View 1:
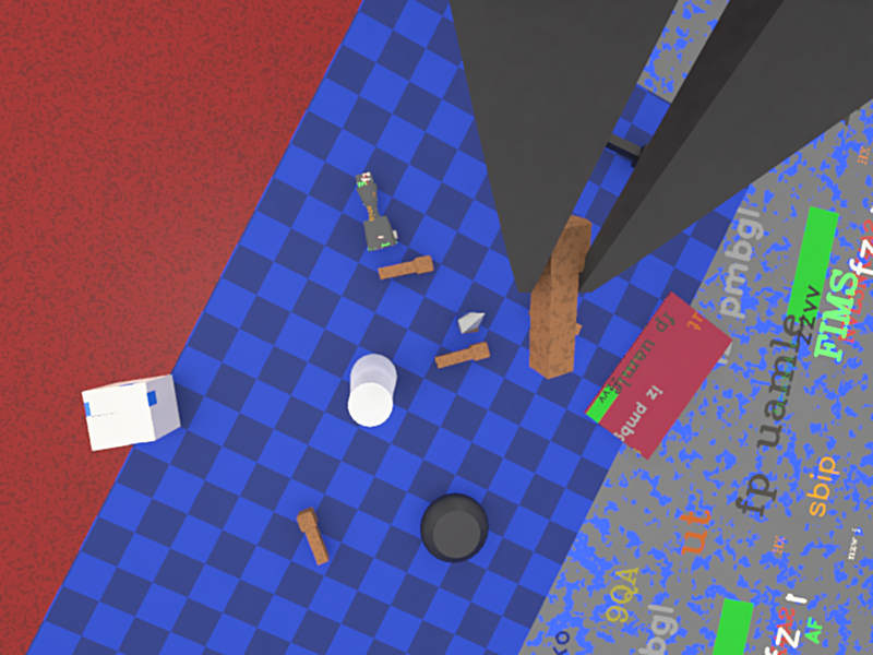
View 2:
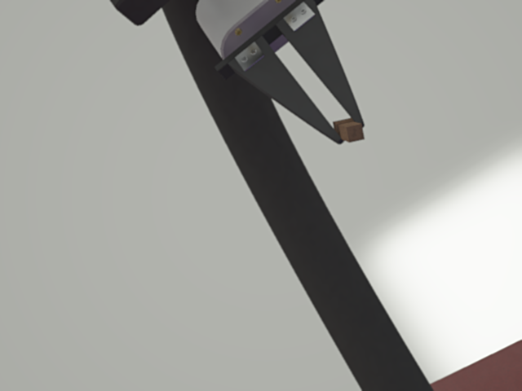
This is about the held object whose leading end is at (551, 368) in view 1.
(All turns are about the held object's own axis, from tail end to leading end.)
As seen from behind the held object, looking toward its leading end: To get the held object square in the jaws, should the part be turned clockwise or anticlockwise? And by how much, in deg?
clockwise, 26°
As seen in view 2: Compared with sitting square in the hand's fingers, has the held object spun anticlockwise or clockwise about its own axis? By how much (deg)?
clockwise, 26°
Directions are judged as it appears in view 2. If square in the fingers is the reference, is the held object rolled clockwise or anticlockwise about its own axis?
clockwise
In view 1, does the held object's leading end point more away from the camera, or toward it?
away
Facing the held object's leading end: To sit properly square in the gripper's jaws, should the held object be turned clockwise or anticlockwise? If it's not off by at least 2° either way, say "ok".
anticlockwise
